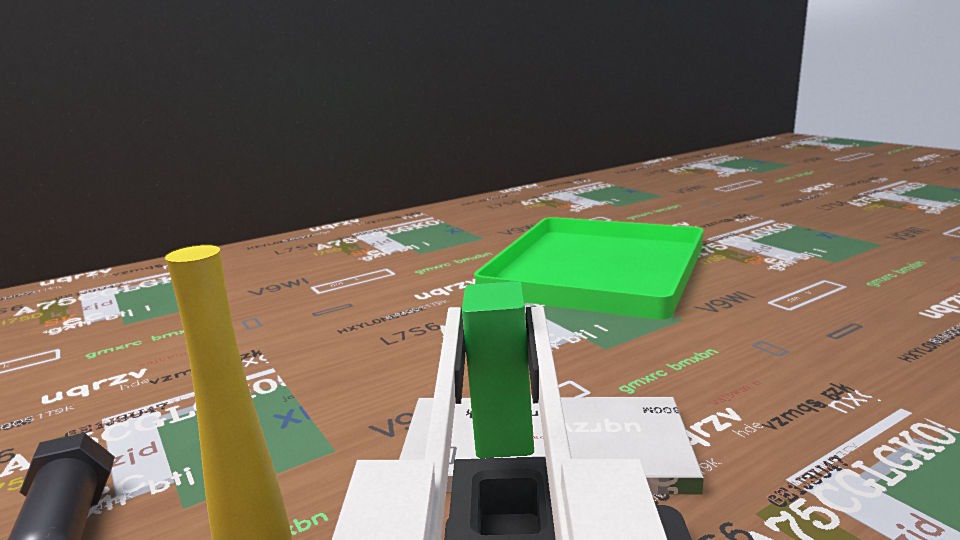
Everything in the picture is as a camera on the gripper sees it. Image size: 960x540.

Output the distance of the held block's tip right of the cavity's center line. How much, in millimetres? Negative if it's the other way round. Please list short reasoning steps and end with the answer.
Tip at [504, 435], cavity at [508, 499]
Gap along the axis ≈ 16.1 mm
Pushed straight in, it lands at [506, 478]
Its miss has a component of 0.5 px left
Scale that way ≈ 3.21 px/mm
Offset = 0.5 / 3.21 = 0.2 mm
=> -0.2

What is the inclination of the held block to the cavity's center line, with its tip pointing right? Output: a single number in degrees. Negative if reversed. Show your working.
Tip at [504, 435]
30 mm back along its center line: [497, 346]
If it were straight, that would be at [500, 348]
The difference has a component of 3.1 px left
At about 3.38 px/mm, that's 3.1 / 3.38 = 0.9 mm
Its top leans asin(0.9 / 30) = 2° that way, so its tip points right
=> 2

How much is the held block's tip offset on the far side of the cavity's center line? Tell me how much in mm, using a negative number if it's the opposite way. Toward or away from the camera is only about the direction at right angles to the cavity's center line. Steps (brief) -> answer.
Tip at [504, 435], cavity at [508, 499]
Gap along the axis ≈ 16.1 mm
Pushed straight in, it lands at [506, 478]
Its miss has a component of 20.8 px away from the camera
Scale that way ≈ 2.09 px/mm
Offset = 20.8 / 2.09 = 10.0 mm
=> 10.0

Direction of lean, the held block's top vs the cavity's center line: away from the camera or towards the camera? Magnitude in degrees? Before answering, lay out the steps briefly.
Tip at [504, 435]
30 mm back along its center line: [497, 346]
If it were straight, that would be at [500, 348]
The difference has a component of 2.9 px away from the camera
At about 1.52 px/mm, that's 2.9 / 1.52 = 1.9 mm
Its top leans asin(1.9 / 30) = 4° that way, so its tip points towards the camera
=> away, 4 degrees

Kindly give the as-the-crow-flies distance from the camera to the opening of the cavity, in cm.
21.3 cm

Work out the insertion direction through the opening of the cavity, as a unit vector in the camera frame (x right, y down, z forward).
[0.05, 0.94, 0.34]

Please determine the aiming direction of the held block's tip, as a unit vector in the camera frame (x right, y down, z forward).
[0.08, 0.96, 0.28]
